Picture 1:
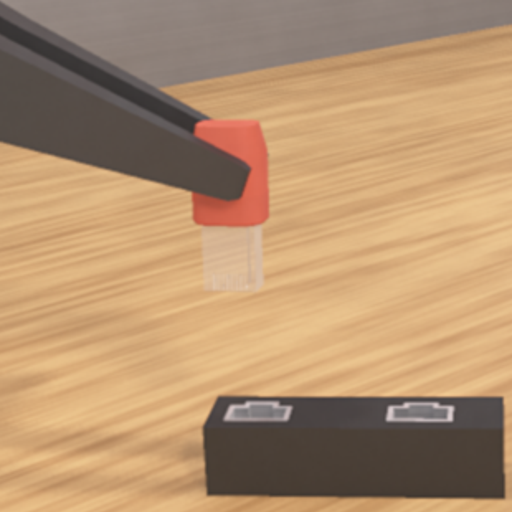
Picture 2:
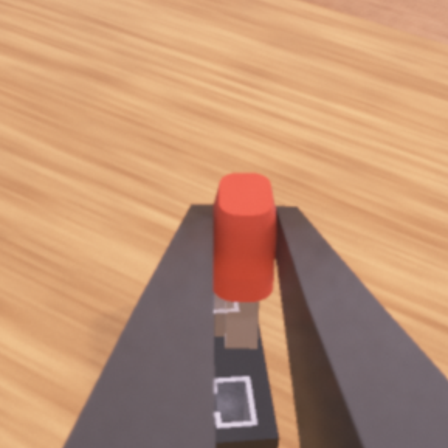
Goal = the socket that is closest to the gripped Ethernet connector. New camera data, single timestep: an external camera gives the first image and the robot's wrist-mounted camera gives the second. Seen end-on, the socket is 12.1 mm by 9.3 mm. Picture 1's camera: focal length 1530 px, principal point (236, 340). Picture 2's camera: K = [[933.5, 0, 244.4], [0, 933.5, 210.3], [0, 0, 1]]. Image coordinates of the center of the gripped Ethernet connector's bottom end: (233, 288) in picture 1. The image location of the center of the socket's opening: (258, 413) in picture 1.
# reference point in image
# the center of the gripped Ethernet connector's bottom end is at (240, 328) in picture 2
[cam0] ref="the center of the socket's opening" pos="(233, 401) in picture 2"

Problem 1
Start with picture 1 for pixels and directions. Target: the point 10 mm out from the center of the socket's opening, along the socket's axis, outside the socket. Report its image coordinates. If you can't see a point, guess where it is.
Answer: (256, 370)
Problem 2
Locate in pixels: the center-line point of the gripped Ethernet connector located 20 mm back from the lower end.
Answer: (230, 198)
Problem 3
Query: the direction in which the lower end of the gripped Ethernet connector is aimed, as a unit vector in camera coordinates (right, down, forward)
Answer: [0.04, 0.96, 0.29]
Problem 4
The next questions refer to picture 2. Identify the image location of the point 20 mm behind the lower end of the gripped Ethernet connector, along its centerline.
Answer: (243, 257)
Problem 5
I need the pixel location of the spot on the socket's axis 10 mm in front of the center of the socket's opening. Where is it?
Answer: (235, 373)
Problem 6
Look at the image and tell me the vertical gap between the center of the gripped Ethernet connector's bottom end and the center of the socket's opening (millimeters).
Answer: 29
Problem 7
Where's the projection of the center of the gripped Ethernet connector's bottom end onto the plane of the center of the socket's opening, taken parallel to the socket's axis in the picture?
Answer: (235, 415)
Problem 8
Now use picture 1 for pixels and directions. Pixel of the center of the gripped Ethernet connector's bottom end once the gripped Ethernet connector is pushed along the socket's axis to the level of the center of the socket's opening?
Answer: (240, 413)
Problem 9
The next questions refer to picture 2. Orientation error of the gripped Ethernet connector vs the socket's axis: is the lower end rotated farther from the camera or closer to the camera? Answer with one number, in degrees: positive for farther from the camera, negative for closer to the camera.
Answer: -1
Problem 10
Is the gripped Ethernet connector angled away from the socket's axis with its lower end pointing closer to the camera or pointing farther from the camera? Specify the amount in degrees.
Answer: 1 deg closer
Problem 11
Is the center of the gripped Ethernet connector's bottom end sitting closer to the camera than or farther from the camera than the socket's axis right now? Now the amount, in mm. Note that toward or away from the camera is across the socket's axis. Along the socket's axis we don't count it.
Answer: 4 mm closer
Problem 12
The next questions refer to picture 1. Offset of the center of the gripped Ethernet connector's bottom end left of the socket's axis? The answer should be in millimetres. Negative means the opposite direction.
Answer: 4
